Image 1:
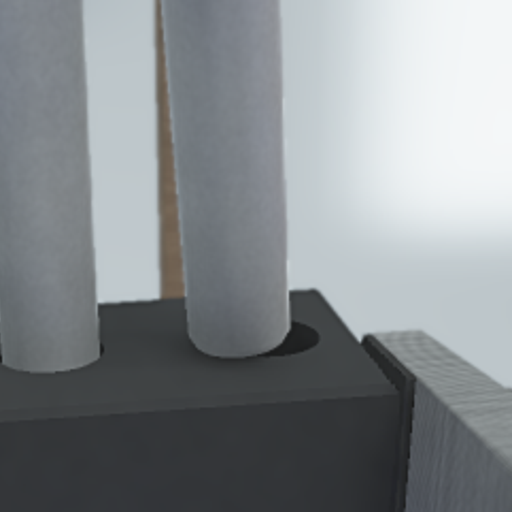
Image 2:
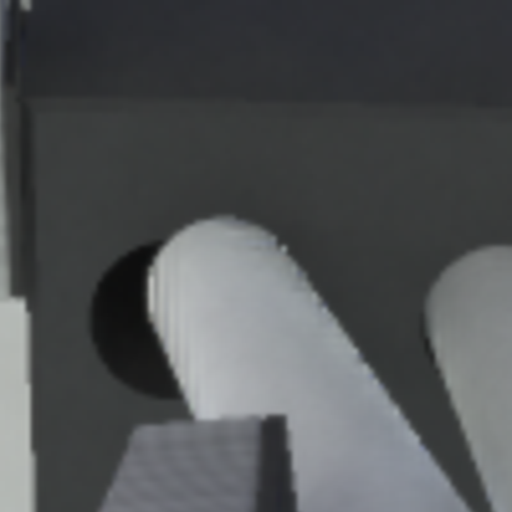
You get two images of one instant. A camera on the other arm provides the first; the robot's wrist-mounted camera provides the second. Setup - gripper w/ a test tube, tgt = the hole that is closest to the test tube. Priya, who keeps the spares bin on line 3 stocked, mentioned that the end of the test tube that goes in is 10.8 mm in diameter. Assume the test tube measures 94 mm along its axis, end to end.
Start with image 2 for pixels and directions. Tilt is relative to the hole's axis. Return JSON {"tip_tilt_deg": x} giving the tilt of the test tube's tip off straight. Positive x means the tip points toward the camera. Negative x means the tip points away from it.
{"tip_tilt_deg": -3}
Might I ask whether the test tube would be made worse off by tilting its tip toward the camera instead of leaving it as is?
No
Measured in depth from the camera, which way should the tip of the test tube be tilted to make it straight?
Toward the camera
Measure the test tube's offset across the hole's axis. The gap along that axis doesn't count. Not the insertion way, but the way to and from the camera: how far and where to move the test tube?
2.2 mm farther from the camera
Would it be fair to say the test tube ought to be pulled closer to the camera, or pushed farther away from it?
pushed
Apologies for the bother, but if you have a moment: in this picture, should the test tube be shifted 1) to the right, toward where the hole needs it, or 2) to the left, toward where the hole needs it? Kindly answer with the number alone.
2
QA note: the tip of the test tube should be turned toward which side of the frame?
Right
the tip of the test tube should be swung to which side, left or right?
right
